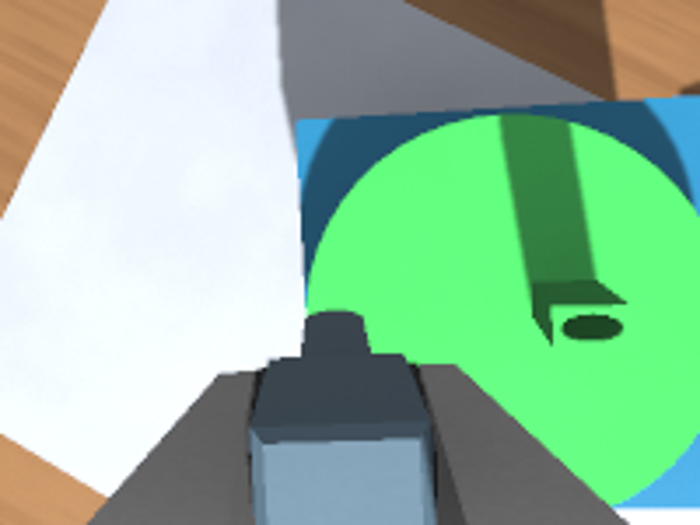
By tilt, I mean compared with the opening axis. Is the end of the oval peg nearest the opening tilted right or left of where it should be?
left
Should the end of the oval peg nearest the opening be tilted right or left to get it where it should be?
right
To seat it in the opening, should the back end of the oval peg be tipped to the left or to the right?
left
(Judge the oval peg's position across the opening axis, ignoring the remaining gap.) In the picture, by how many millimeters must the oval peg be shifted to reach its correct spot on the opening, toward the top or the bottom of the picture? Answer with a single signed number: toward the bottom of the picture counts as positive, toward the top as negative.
+5.1 mm
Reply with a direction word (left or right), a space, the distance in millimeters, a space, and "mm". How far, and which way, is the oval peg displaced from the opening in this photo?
left 45.0 mm
